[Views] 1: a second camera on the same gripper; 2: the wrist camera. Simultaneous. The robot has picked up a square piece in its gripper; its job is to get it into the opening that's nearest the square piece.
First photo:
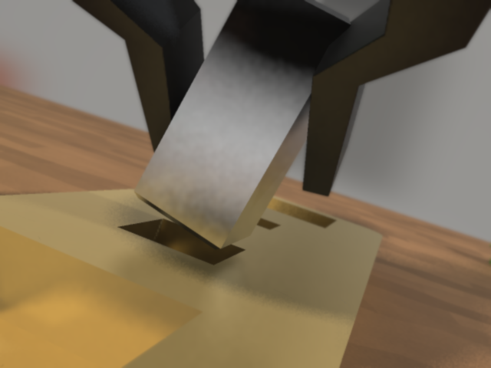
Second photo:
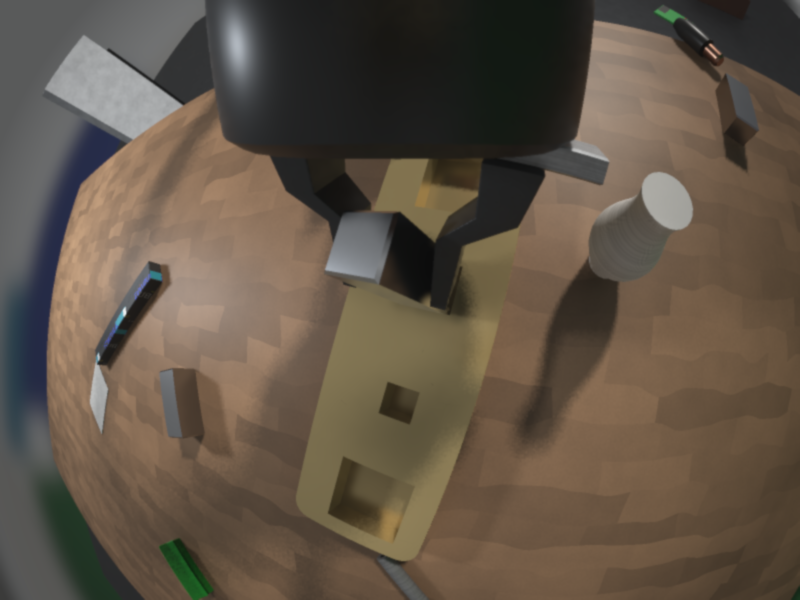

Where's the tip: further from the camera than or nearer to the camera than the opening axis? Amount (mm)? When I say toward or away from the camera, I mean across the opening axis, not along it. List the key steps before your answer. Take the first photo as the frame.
The first photo: tip at (193, 219), opening at (185, 239)
The second photo: tip at (429, 285), opening at (432, 285)
Let g be the gap along the axis, d the offset away from the first photo's camera, and s the offset to the right in the first photo
s ≈ 0.3 mm
In the first photo it looks 3.7 mm out along the axis: 0.97 g + 0.23 d = 3.7
In the second photo it looks 0.6 mm out along the axis: 0.29 g - 0.75 d + 0.6 s = 0.6
Solving: g = 3.6 mm, d = 0.8 mm
Answer: Further, 0.8 mm
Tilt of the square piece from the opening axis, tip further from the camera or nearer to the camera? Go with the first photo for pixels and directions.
Further
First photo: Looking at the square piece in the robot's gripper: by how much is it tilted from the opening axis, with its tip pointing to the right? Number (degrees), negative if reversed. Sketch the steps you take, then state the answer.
Tip at (193, 219)
30 mm back along its center line: (277, 70)
If it were straight, that would be at (243, 55)
The difference has a component of 36.5 px to the right
At about 5.83 px/mm, that's 36.5 / 5.83 = 6.3 mm
Its rear end leans asin(6.3 / 30) = 12° that way, so its tip points to the left
Answer: -12
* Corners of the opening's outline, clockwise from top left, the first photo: (116, 226), (163, 218), (246, 249), (213, 265)
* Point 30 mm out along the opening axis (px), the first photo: (235, 75)
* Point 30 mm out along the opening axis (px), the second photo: (409, 262)
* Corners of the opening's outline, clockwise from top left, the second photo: (415, 256), (462, 266), (449, 315), (402, 303)
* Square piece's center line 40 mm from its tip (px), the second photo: (360, 244)
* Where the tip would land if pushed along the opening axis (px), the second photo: (431, 287)
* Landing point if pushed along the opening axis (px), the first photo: (187, 238)
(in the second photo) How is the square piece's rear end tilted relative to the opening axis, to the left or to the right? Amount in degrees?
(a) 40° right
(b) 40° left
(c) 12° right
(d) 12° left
d
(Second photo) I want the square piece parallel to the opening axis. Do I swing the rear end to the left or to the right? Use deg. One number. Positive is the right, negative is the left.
12
